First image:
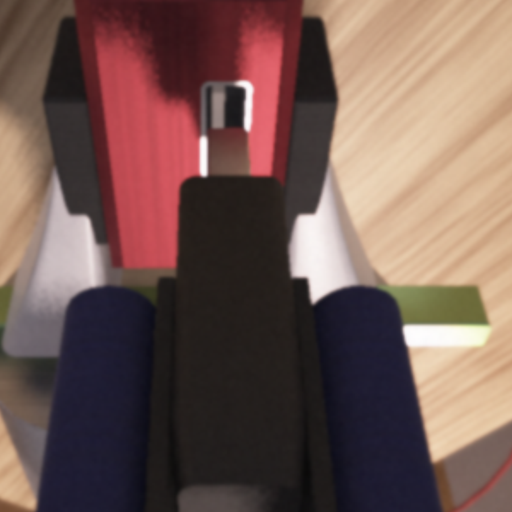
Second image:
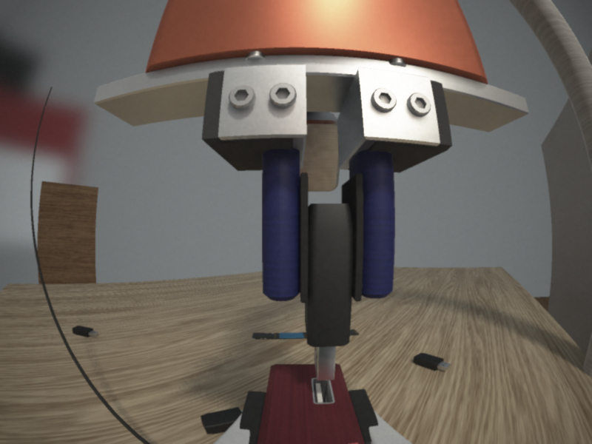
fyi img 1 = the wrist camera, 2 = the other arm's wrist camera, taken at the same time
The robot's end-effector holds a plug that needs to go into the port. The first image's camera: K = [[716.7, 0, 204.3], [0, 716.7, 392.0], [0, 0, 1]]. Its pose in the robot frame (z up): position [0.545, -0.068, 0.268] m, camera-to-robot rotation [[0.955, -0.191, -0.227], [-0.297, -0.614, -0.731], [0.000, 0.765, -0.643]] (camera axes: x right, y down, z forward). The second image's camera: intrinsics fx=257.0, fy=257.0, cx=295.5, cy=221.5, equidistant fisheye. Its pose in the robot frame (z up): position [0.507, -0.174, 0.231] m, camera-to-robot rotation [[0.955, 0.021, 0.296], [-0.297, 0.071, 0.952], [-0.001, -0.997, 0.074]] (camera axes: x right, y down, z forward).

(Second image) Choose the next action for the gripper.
It's lined up and straight, so push it straight in.
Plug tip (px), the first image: (226, 173)
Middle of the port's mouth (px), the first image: (225, 132)
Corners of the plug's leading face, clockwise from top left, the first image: (207, 127), (248, 127), (243, 214), (206, 214)
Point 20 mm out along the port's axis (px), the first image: (228, 246)
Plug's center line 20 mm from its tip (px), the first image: (230, 301)
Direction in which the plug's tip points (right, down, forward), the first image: [0.00, -0.81, 0.58]
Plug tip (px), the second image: (323, 369)
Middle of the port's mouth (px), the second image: (322, 390)
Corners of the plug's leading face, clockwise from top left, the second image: (314, 358), (328, 358), (334, 380), (316, 381)
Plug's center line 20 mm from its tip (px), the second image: (325, 303)
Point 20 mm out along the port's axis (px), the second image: (324, 330)
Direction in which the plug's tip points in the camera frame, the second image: [0.00, 1.00, 0.00]
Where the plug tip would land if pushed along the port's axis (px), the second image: (322, 390)
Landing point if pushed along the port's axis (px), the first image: (225, 132)
